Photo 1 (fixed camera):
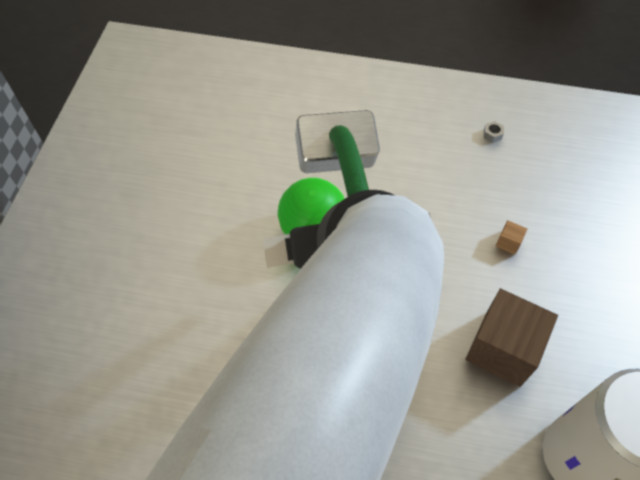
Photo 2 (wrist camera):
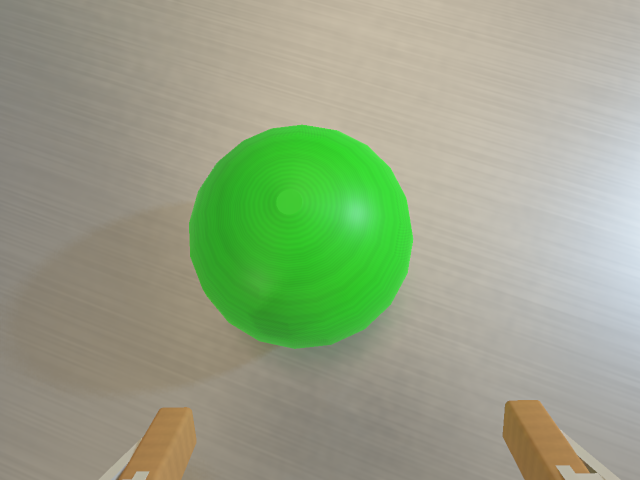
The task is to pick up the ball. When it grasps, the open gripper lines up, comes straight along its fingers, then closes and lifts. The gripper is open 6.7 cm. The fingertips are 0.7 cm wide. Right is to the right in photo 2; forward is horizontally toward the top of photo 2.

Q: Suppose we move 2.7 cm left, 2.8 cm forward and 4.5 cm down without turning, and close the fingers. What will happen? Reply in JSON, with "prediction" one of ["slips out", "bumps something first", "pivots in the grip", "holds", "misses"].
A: {"prediction": "bumps something first"}
